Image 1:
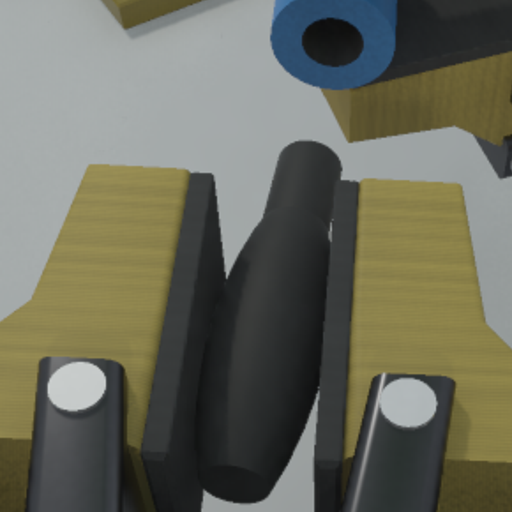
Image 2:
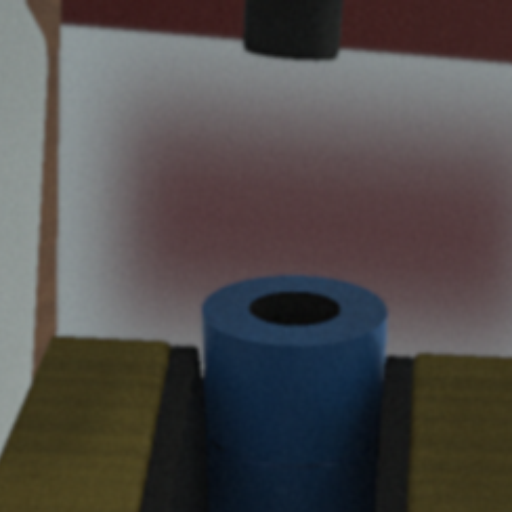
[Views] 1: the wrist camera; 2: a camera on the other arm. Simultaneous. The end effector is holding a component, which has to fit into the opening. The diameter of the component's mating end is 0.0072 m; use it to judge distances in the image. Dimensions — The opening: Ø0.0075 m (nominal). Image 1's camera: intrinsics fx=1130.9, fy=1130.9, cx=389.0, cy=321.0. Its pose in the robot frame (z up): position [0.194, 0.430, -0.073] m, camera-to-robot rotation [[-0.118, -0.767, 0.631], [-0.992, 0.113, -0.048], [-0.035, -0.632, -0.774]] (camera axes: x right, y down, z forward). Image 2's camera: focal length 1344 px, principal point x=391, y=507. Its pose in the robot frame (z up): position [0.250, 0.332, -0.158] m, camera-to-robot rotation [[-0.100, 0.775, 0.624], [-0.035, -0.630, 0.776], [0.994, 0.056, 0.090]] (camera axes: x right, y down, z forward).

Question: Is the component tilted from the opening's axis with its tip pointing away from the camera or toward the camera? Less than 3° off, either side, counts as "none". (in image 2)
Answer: toward
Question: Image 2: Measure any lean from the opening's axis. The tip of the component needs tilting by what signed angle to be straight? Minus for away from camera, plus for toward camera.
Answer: -5°
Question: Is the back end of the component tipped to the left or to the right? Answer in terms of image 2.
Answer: right
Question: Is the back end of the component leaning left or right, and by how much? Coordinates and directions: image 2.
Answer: Right, 3°
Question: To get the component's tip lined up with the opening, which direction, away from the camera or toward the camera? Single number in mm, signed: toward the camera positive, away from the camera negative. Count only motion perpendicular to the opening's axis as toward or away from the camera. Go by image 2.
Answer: 1.3
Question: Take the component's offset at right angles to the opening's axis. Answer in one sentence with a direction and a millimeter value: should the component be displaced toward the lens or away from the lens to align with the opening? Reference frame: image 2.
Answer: It should be displaced 1.3 mm toward the lens.
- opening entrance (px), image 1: x=332, y=42
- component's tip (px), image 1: x=310, y=163
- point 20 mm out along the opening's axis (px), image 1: x=322, y=163
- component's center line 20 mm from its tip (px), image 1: x=278, y=300
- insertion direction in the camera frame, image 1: [0.03, -0.81, 0.59]
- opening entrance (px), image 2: x=294, y=308
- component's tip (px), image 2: x=290, y=54
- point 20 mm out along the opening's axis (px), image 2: x=295, y=53
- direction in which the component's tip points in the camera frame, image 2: [-0.09, 0.90, 0.43]
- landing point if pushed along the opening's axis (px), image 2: x=290, y=302
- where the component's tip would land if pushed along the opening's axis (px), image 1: x=322, y=45
